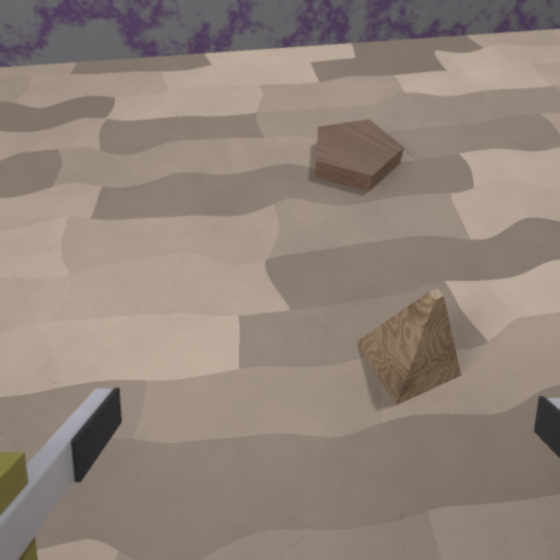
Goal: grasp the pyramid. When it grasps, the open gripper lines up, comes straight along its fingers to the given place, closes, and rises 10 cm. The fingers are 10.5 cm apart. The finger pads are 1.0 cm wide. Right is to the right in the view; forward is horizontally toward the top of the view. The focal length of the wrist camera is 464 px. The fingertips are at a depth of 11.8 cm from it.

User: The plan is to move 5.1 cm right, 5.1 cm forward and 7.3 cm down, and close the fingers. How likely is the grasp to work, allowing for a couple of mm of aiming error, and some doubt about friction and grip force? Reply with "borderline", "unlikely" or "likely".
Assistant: borderline
